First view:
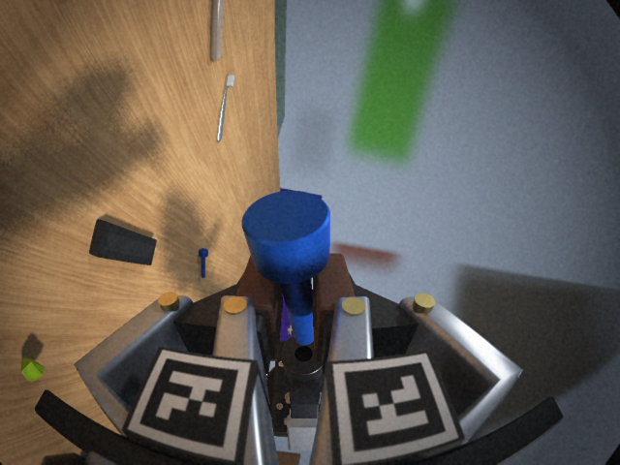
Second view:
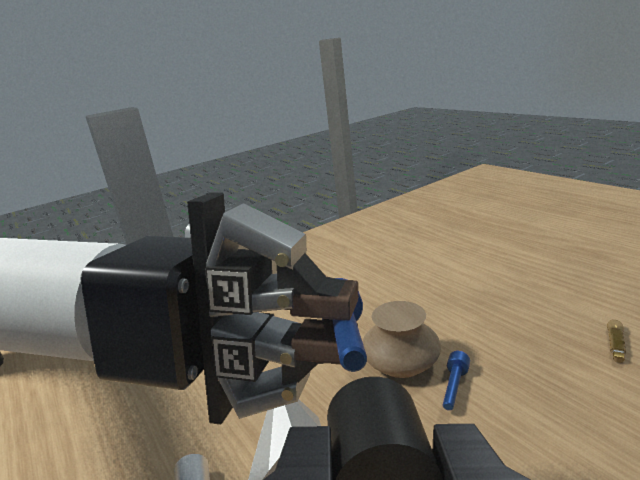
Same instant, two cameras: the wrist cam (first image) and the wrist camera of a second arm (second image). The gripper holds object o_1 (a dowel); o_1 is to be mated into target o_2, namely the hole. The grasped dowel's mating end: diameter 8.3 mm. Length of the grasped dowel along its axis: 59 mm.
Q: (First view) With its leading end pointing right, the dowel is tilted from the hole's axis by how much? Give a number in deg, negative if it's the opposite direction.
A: 4.2
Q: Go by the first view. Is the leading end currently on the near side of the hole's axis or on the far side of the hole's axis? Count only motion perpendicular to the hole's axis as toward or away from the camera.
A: near side
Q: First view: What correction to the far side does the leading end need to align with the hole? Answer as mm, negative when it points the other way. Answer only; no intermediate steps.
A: 1.6
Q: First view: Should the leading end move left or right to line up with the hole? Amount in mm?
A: left, 0.5 mm
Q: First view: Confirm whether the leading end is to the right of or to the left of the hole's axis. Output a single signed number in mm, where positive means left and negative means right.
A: -0.5
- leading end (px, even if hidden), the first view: (304, 336)
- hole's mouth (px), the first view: (303, 353)
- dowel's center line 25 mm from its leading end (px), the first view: (299, 303)
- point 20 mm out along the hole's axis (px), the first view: (303, 337)
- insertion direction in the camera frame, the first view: [0.00, 0.76, 0.65]
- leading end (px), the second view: (353, 360)
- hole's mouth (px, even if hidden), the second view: (371, 414)
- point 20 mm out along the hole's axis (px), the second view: (361, 371)
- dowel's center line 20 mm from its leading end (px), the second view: (347, 334)
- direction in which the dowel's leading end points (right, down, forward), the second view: [0.04, 0.20, -0.98]
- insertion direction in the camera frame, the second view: [0.04, 0.27, -0.96]
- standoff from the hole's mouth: 25.1 mm
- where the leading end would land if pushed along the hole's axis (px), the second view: (364, 413)
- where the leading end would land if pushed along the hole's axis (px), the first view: (304, 356)
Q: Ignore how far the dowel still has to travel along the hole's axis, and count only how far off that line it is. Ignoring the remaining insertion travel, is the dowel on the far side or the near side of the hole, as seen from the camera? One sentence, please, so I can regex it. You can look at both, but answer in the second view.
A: It is on the near side.
